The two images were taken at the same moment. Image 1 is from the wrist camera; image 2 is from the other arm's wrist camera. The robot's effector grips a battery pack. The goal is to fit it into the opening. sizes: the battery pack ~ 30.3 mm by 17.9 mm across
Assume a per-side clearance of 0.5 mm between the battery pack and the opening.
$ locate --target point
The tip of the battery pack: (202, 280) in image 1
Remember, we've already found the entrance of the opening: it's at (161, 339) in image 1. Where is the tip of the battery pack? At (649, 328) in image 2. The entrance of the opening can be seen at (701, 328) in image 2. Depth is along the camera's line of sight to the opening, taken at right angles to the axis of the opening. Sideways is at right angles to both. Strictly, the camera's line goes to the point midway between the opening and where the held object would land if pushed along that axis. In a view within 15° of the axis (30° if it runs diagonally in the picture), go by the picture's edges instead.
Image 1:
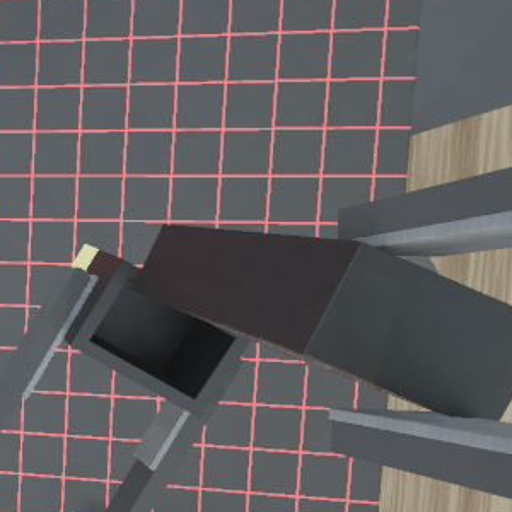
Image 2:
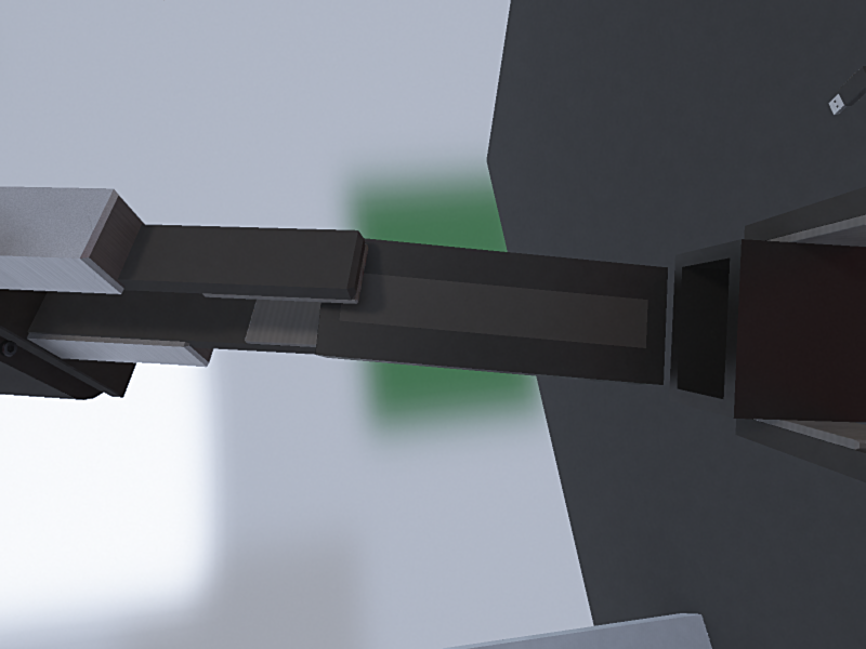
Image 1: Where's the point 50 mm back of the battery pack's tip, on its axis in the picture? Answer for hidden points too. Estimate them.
(301, 306)

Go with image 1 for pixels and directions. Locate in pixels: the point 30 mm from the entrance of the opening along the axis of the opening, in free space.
(197, 363)

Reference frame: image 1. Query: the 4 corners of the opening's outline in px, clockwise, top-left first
(128, 278), (236, 337), (194, 400), (89, 340)

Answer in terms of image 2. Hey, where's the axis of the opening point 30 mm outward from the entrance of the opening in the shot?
(579, 322)

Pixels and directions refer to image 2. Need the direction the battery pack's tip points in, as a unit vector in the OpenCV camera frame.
[1.00, 0.09, 0.04]

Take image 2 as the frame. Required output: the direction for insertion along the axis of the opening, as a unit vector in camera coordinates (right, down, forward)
[1.00, 0.04, 0.08]

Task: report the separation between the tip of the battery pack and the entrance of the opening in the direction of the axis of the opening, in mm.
4 mm

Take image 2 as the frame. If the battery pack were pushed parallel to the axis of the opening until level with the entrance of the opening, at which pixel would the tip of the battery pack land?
(662, 329)

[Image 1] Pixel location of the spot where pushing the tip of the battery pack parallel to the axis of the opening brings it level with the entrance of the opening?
(198, 279)

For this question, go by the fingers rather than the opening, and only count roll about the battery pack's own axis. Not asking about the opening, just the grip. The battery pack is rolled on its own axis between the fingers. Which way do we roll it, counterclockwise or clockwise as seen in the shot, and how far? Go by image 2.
Counterclockwise, 21°

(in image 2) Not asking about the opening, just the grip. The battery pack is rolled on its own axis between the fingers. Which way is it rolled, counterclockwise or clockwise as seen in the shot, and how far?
Clockwise, 21°

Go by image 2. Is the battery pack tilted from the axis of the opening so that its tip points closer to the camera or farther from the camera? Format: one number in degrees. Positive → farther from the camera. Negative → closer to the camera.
-2

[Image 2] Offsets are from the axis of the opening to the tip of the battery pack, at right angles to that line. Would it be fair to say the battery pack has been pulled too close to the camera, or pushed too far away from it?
pushed

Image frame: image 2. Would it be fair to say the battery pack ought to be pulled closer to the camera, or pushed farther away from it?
pulled

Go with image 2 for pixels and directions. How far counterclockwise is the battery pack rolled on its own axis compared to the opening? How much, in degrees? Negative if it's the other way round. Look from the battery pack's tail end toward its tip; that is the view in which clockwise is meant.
6

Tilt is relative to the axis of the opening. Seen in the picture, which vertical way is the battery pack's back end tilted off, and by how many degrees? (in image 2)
Up, 3°
